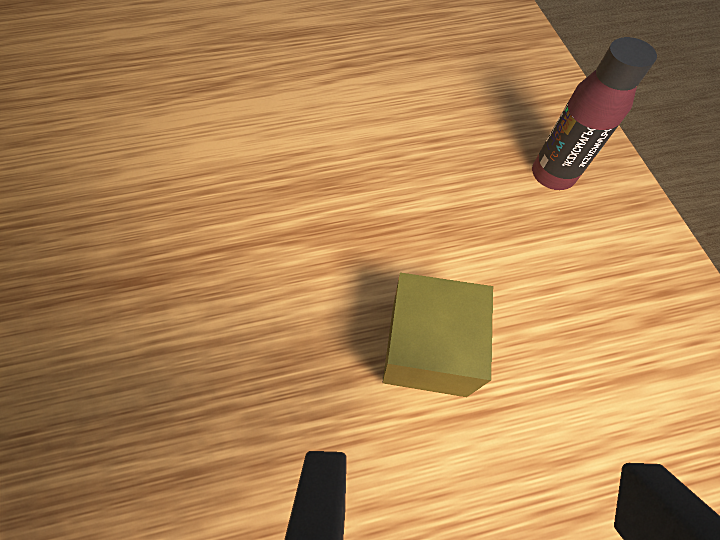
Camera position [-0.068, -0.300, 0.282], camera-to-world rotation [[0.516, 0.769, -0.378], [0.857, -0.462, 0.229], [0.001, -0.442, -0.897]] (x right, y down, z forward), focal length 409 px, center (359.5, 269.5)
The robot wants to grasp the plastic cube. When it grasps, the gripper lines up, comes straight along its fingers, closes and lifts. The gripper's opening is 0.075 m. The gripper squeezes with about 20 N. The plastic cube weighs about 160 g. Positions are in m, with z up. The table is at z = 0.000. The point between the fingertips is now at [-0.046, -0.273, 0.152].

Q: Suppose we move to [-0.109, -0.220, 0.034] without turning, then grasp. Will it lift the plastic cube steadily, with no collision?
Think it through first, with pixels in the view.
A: Open fingertips: [375, 331] and [494, 335]
Their height above the table: 0.034 m
Way in: clear.
The fingers overlap it by 0.035 m from their tips.
Width at the pads: 0.060 m
Once gripped, the pads press on it head-on.
Weight: about 160 g
Center of mass: [434, 337]
The pads can hold that.
Answer: Yes
